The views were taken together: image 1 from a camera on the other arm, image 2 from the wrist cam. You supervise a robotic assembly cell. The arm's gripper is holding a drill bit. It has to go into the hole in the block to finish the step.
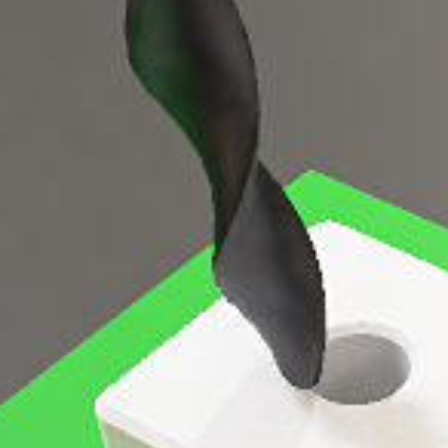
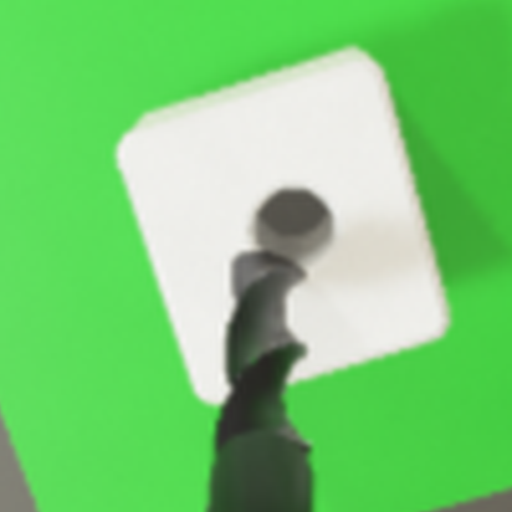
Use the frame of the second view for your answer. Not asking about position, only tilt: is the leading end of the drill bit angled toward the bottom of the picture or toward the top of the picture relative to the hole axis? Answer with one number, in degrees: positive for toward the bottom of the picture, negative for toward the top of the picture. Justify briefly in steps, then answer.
Leading end at (268, 268)
50 mm back along its center line: (263, 408)
If it were straight, that would be at (266, 347)
The difference has a component of 61.6 px toward the bottom of the picture
At about 8.03 px/mm, that's 61.6 / 8.03 = 7.7 mm
Its tail end leans asin(7.7 / 50) = 9° that way, so its leading end points toward the top of the picture
Answer: -9

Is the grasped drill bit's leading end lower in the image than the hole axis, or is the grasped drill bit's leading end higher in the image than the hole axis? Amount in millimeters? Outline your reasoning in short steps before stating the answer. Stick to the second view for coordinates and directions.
Leading end at (268, 268), hole at (294, 229)
Gap along the axis ≈ 1.5 mm
Pushed straight in, it lands at (268, 267)
Its miss has a component of 37.8 px toward the bottom of the picture
Scale that way ≈ 6.61 px/mm
Offset = 37.8 / 6.61 = 5.7 mm
Answer: lower, 5.7 mm

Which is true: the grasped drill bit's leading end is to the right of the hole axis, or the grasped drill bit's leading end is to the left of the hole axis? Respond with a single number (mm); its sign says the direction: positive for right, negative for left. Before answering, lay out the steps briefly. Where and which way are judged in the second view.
Leading end at (268, 268), hole at (294, 229)
Gap along the axis ≈ 1.5 mm
Pushed straight in, it lands at (268, 267)
Its miss has a component of 25.8 px left
Scale that way ≈ 6.61 px/mm
Offset = 25.8 / 6.61 = 3.9 mm
Answer: -3.9

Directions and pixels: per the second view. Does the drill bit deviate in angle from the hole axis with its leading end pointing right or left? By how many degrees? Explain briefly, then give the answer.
Leading end at (268, 268)
50 mm back along its center line: (263, 408)
If it were straight, that would be at (266, 347)
The difference has a component of 2.9 px left
At about 8.28 px/mm, that's 2.9 / 8.28 = 0.4 mm
Its tail end leans asin(0.4 / 50) = 0° that way
Answer: 0 degrees

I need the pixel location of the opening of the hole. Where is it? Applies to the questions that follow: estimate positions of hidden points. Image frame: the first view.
(357, 362)

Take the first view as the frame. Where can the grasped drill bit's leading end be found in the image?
(296, 355)

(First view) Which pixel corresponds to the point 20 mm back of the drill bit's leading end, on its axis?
(251, 228)

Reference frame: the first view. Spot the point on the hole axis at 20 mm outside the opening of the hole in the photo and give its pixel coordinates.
(342, 224)

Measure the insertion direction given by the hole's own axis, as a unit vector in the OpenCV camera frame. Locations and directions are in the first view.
[-0.01, 0.70, 0.72]

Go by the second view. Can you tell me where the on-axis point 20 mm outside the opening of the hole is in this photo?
(296, 253)

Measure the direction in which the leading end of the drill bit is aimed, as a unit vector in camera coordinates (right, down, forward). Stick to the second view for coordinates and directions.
[0.02, -0.48, 0.88]

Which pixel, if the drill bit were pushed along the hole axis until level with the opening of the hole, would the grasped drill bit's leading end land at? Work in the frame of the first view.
(298, 365)
